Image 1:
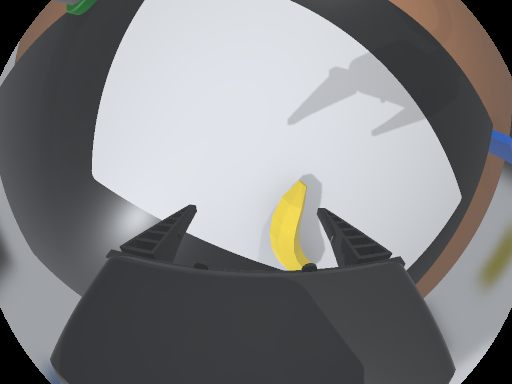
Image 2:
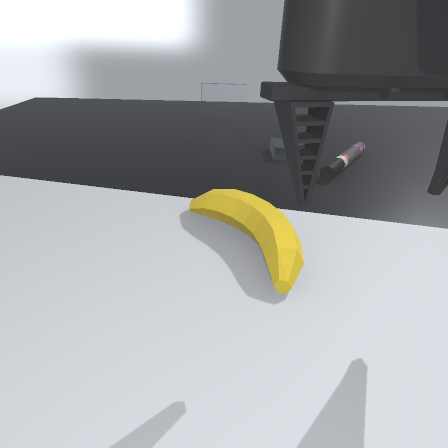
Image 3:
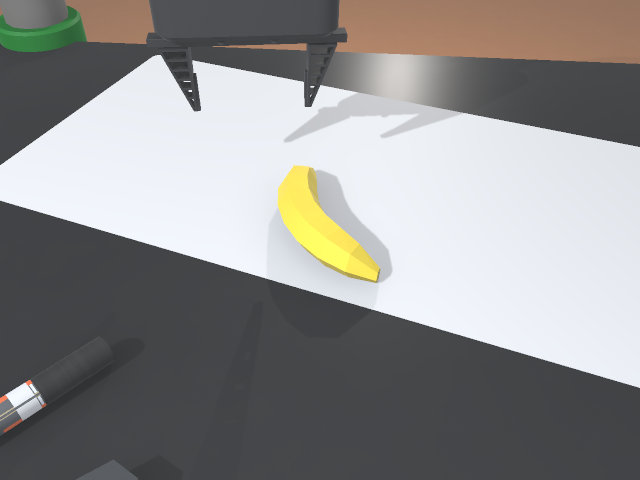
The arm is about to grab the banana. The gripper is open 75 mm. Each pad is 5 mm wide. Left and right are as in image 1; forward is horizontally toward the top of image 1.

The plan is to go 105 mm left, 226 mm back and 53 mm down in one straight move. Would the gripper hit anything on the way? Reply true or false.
true
